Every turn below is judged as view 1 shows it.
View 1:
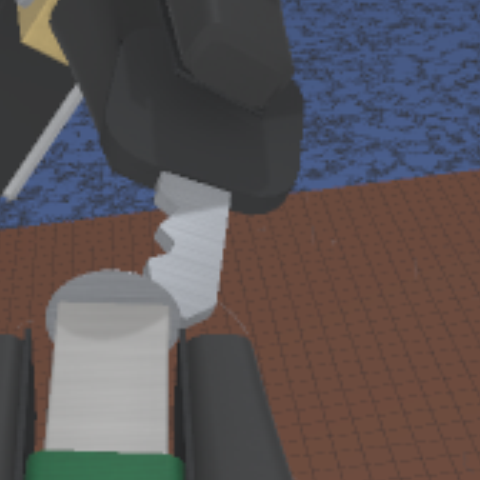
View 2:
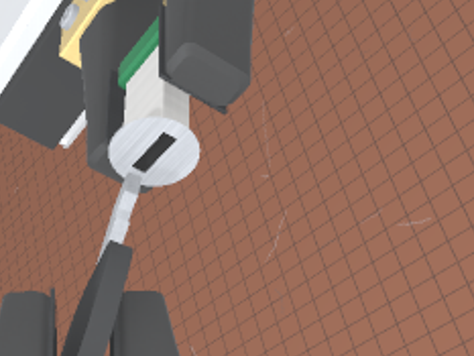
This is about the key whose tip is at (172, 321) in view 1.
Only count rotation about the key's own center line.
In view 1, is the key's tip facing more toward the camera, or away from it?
Toward

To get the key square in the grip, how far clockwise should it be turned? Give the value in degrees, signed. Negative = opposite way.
16

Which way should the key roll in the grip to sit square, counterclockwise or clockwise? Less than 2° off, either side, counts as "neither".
Clockwise
